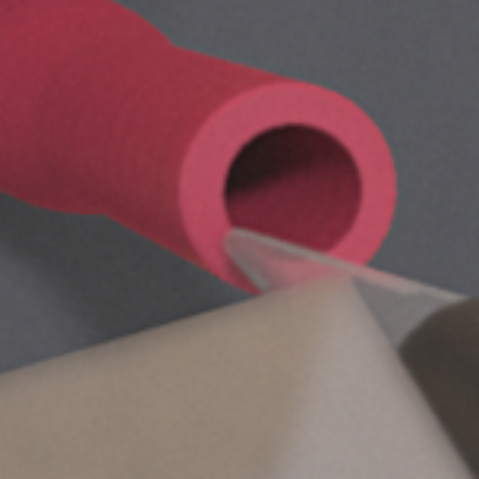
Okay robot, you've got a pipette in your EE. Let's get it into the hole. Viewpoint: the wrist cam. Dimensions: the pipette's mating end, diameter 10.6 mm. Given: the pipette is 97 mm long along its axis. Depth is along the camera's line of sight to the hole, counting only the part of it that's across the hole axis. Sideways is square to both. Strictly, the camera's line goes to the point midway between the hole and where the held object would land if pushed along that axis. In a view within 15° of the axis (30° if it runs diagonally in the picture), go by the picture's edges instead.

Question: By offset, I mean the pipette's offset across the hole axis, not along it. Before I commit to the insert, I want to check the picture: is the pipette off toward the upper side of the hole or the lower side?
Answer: It's off toward the lower side in the picture.
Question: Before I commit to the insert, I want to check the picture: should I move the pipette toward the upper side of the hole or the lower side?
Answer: Move it toward the upper side in the picture.
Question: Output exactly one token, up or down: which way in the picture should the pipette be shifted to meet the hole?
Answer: up
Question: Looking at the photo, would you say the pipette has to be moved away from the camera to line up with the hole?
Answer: Yes
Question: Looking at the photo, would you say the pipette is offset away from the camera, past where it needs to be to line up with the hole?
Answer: No
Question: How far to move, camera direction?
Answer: 3 mm away from the camera.
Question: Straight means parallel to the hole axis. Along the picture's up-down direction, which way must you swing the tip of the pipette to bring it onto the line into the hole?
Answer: Downward
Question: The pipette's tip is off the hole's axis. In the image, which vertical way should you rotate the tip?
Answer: Down
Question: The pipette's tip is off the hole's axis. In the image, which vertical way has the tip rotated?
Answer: Up
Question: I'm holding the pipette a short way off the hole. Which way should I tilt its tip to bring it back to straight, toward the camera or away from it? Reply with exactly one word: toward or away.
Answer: away
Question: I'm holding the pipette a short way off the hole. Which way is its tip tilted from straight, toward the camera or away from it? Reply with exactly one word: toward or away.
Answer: toward
